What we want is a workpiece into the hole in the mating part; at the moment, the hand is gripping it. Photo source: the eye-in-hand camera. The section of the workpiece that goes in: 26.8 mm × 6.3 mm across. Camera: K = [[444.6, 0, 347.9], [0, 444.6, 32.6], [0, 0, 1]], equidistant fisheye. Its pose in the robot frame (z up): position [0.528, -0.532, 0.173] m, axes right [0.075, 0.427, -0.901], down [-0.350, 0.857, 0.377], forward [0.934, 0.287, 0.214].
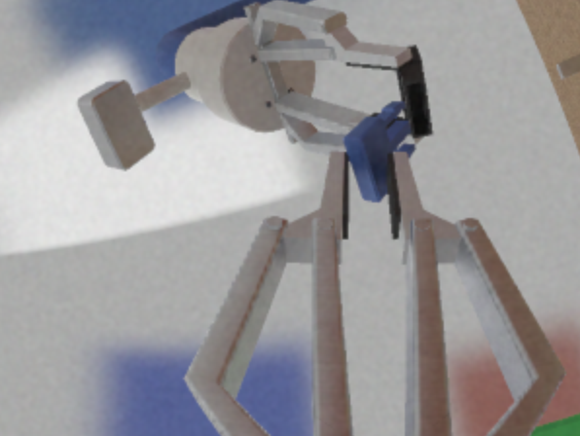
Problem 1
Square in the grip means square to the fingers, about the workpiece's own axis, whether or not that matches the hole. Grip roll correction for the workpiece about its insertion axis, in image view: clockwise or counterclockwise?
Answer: clockwise
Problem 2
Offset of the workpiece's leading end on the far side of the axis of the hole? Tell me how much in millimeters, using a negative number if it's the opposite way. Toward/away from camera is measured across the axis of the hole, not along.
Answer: -3.1
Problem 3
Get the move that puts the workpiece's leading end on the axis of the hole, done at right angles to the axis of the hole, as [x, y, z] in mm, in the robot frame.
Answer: [0.5, 4.4, -7.3]
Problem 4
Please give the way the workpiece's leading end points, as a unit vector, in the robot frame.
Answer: [0.87, 0.14, -0.47]
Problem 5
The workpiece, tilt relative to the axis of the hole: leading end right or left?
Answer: right
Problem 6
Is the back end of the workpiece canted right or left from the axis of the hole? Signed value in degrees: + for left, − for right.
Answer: 34
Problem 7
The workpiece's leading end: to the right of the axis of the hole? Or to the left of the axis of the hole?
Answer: left
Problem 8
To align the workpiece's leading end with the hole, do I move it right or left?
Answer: right
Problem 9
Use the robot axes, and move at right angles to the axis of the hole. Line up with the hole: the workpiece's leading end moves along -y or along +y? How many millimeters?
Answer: 4.4 mm +y
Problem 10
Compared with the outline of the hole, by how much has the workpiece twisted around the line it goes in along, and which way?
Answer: Anticlockwise, 5°.
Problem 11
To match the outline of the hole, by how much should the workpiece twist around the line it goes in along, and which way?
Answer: Clockwise, 5°.
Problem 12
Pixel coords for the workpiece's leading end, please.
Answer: [404, 125]
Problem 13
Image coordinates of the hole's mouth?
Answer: [418, 109]
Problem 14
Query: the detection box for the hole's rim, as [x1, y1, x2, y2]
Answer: [406, 82, 429, 135]
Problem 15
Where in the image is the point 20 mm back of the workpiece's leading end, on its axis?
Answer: [381, 150]
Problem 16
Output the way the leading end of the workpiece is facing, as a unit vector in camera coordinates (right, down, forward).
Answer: [0.55, -0.36, 0.75]
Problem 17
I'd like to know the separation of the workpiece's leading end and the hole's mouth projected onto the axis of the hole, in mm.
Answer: 15.7
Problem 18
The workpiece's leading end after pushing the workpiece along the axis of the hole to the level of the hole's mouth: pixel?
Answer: [400, 108]
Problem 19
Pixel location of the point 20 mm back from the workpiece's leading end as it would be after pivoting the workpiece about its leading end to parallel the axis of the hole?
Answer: [409, 151]
